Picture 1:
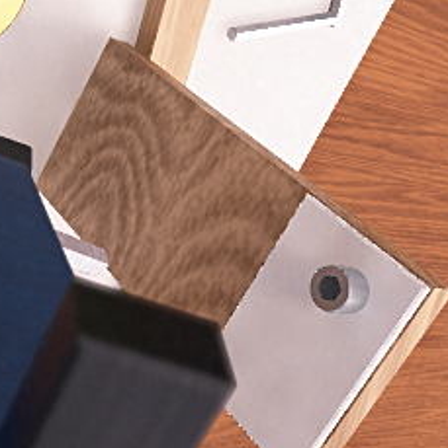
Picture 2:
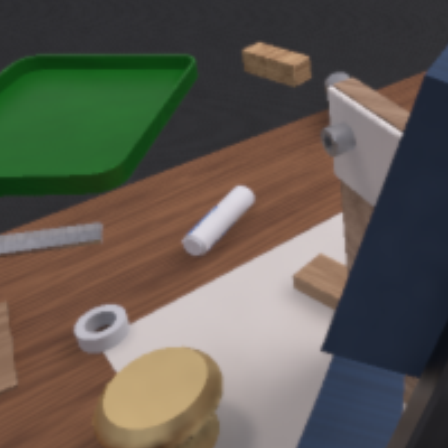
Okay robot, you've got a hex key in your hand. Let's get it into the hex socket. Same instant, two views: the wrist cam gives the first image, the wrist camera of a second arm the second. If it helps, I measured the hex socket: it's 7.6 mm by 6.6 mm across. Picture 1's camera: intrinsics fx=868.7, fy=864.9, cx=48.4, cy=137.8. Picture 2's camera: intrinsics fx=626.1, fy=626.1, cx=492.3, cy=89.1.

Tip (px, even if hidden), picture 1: (96, 262)
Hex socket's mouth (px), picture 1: (329, 288)
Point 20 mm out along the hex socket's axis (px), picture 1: (285, 283)
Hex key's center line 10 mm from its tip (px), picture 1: (71, 252)
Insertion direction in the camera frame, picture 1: [0.77, 0.17, 0.61]
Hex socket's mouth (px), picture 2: (328, 143)
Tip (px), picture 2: (101, 232)
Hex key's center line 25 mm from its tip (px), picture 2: (7, 245)
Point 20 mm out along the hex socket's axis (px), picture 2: (284, 160)
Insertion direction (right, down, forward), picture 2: [0.72, -0.29, 0.63]
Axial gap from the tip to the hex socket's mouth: 85.8 mm
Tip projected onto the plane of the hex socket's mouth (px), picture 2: (328, 144)
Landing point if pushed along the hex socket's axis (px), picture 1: (327, 287)
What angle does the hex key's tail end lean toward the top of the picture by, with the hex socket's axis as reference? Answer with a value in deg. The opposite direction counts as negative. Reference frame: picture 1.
8
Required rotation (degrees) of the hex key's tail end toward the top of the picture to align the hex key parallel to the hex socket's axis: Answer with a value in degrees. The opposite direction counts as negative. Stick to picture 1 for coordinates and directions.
-8
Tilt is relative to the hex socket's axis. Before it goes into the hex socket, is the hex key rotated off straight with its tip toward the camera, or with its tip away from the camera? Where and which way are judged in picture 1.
It's rotated with its tip away from the camera.
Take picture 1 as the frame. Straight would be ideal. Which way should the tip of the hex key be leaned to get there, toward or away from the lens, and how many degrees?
Toward the lens, 16°
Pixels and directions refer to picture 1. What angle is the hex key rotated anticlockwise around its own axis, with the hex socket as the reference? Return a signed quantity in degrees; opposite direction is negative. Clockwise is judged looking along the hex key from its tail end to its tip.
-2
